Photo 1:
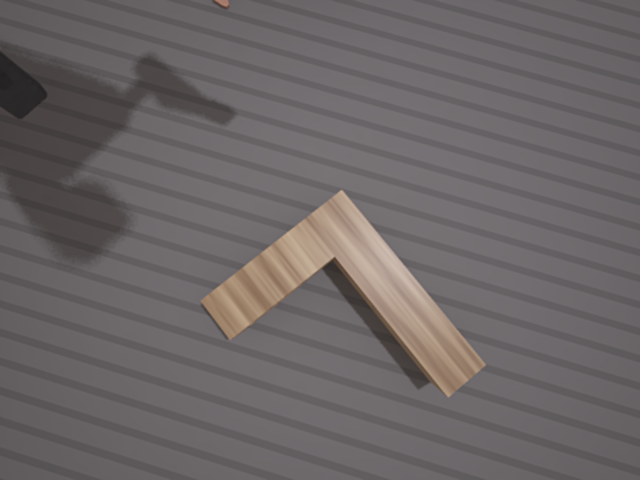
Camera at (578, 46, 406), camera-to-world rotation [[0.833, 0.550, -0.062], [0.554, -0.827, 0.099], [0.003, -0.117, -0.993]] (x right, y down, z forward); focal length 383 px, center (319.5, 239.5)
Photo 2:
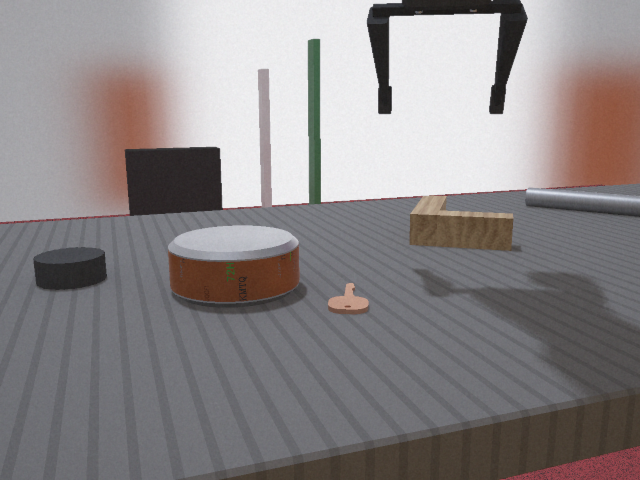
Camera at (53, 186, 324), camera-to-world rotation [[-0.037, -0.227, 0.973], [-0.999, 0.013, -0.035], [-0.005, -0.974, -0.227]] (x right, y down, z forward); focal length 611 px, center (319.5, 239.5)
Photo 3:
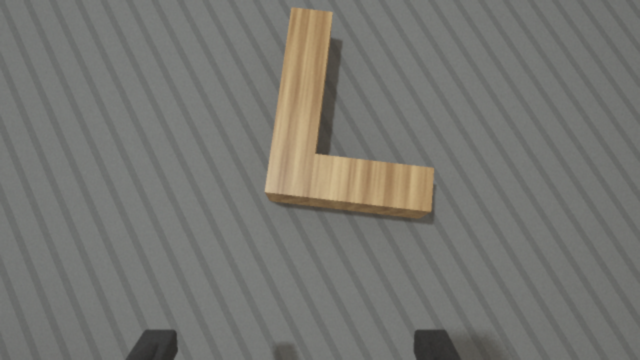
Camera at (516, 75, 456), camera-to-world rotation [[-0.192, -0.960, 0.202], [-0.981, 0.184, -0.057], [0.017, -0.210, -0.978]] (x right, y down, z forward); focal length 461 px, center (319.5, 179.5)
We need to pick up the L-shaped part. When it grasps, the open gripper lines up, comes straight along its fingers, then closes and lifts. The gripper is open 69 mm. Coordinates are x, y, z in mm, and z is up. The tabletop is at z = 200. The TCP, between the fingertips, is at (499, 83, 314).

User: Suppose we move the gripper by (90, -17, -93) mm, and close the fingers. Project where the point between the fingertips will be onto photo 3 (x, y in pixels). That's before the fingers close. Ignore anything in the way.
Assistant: (302, 136)

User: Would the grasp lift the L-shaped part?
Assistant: Yes.

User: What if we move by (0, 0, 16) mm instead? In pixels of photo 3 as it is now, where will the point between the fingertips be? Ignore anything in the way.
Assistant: (294, 349)

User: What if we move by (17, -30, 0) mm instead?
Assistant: (382, 264)

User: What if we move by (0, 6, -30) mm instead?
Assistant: (282, 333)

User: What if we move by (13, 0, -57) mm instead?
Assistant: (295, 291)

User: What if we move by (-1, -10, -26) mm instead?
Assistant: (328, 329)

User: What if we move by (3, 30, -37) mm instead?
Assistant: (217, 336)
